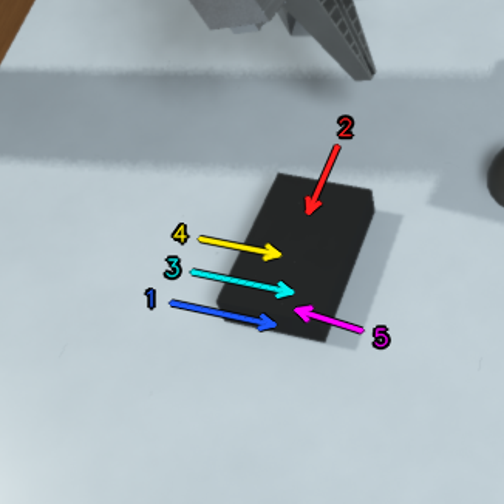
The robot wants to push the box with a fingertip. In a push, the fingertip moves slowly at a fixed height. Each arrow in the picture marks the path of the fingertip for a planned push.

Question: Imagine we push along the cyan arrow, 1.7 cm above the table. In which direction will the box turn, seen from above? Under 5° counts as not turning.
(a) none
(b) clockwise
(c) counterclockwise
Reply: c
